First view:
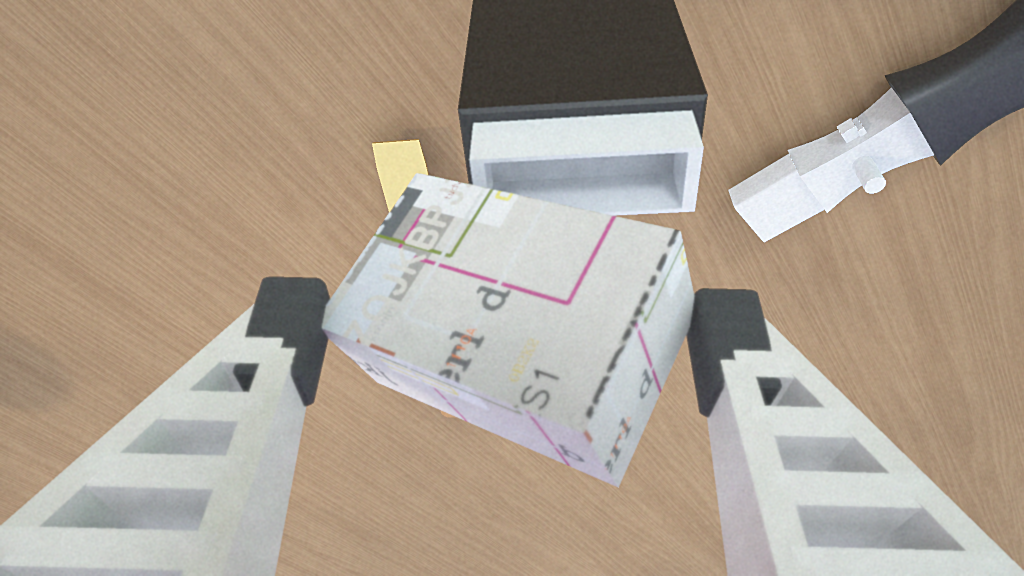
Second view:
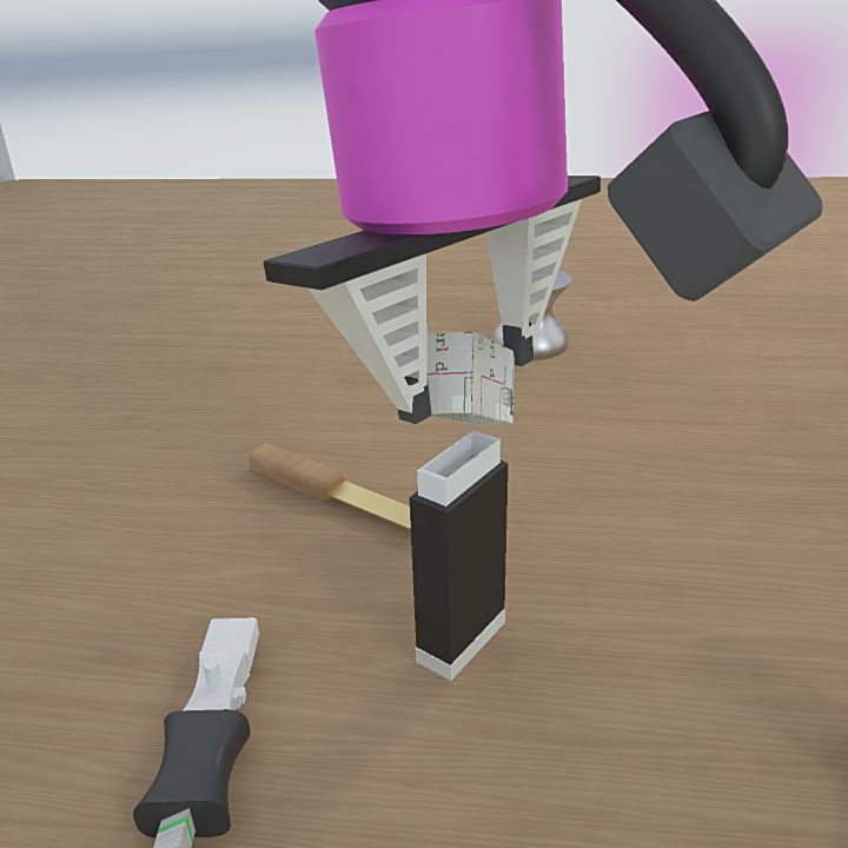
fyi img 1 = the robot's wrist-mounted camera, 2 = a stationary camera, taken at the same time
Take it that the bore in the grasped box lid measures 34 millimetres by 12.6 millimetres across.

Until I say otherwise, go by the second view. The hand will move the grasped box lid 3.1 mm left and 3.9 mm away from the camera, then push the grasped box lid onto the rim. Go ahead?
No. That move goes the wrong way. Tilt the grasped box lid's rear end 33 degrees towards the camera, pivoting on its leading end. Turn it 11 degrees clockwise, as seen from its rear end. Shift the grasped box lid 3.1 mm left and 3.9 mm towards the camera. Then push it straight on.
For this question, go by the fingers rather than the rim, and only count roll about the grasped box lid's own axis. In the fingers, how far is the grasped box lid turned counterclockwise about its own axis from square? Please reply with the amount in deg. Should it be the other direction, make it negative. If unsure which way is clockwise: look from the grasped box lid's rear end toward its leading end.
22
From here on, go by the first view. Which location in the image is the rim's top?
[585, 186]
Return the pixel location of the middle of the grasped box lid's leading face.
[553, 237]
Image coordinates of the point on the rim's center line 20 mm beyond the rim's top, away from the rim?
[594, 281]
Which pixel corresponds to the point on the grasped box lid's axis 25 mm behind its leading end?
[462, 398]
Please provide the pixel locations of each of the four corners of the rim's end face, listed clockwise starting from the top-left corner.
[469, 159], [703, 147], [694, 211], [478, 221]
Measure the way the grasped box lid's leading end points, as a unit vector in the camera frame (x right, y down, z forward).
[0.46, -0.81, 0.36]
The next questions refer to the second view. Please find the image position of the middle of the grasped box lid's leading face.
[469, 418]
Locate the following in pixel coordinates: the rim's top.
[460, 454]
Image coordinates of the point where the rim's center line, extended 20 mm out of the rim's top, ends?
[459, 401]
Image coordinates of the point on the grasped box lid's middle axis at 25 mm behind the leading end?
[471, 345]
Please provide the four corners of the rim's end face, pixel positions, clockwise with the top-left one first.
[417, 470], [473, 430], [500, 439], [445, 481]
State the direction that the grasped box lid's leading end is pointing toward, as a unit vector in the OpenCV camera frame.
[-0.03, 1.00, -0.08]
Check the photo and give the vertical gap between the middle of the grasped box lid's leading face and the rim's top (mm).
11.5 mm
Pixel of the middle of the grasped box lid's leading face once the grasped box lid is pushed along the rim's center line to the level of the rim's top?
[469, 448]
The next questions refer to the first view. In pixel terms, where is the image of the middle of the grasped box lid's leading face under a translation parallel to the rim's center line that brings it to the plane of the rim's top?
[551, 186]
